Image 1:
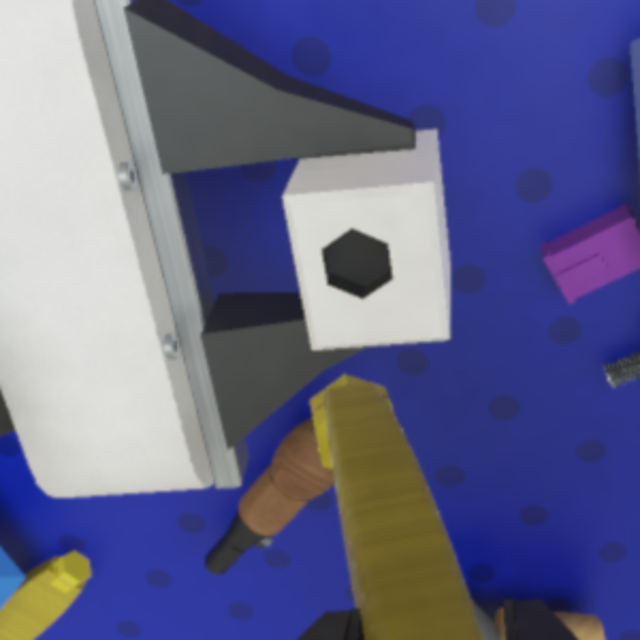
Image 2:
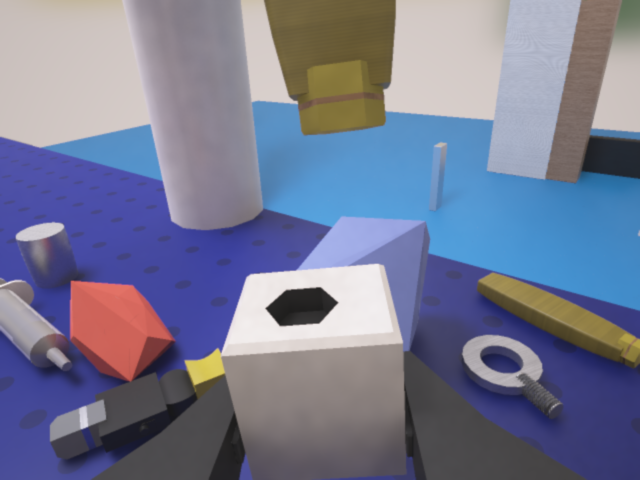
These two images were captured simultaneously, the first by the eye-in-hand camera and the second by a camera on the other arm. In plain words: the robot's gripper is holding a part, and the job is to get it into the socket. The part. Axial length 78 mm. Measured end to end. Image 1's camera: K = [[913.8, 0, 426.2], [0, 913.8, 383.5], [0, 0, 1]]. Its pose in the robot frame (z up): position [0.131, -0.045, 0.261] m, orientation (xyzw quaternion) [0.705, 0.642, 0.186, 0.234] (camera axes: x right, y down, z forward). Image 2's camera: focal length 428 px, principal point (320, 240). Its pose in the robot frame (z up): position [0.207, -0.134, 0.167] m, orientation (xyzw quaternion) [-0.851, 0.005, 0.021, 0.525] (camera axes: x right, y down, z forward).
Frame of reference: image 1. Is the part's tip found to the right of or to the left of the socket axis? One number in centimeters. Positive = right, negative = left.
0.34

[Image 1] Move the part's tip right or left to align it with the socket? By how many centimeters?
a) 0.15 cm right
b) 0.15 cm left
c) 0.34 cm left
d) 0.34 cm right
c

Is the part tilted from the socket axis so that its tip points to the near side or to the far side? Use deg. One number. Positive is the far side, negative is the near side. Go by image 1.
5.6

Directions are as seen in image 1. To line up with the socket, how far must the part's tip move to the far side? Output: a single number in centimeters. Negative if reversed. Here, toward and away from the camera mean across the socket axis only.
-0.95

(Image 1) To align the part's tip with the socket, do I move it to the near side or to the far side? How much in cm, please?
0.95 cm to the near side

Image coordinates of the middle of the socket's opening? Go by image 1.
(357, 264)

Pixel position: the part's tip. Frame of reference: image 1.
(349, 410)

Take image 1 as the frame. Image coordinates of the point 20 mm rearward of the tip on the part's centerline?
(371, 485)

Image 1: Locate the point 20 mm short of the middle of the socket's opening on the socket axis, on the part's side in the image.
(345, 317)

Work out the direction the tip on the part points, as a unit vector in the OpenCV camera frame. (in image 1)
[-0.22, -0.47, 0.86]

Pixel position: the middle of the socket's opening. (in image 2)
(301, 305)

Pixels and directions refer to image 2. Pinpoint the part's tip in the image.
(343, 130)

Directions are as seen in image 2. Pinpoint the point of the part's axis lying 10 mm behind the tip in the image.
(336, 60)

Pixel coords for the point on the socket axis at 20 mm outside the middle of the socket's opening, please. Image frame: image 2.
(286, 202)

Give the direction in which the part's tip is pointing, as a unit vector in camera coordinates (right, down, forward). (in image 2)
[0.12, 0.97, 0.19]

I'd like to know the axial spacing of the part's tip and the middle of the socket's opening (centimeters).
3.05

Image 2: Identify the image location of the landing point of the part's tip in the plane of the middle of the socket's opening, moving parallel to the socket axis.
(357, 300)

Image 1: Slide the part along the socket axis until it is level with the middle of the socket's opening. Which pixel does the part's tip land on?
(366, 316)
